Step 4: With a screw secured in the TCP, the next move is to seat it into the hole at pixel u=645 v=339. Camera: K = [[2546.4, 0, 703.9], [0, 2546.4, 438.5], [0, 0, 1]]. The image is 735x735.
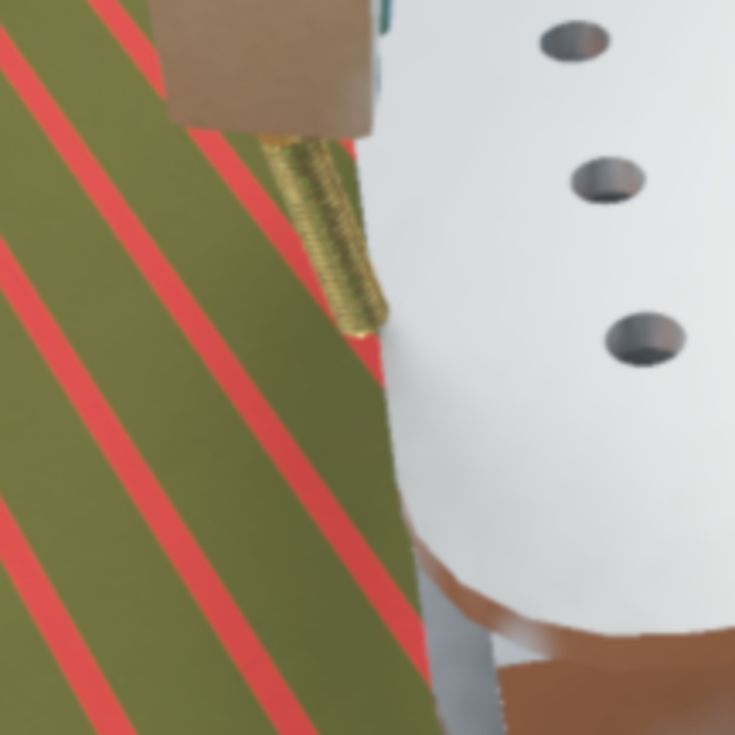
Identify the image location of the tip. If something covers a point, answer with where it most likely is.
[364, 318]
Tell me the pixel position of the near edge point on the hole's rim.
[650, 367]
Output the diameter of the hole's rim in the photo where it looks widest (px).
83
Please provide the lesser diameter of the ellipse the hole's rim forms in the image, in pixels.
56
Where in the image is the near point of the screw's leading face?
[365, 337]
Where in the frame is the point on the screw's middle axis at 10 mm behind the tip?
[306, 176]
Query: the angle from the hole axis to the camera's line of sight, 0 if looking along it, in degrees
47.9
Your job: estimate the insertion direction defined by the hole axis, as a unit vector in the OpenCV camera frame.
[0.03, 0.71, 0.70]
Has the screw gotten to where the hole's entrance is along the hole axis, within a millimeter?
yes
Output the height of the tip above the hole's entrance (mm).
0.4
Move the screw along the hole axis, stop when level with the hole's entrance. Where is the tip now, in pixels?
[365, 323]
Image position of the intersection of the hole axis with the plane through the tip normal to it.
[645, 333]
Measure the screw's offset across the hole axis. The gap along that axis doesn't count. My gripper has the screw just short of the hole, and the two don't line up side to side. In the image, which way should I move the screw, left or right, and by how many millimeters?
Right, 14.6 mm
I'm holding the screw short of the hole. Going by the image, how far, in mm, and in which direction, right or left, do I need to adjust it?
14.6 mm, right
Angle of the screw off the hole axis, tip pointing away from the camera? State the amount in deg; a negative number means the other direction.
+0.3
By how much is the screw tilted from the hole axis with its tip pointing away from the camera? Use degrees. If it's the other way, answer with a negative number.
+0.3
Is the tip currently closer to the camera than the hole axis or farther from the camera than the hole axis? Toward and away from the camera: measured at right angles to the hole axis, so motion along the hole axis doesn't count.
farther
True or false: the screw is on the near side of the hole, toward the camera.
False
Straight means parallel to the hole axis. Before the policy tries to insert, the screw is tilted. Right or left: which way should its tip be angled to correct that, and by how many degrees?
Left, 9.6 degrees
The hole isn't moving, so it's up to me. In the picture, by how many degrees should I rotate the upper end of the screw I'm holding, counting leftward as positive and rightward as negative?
-9.6°
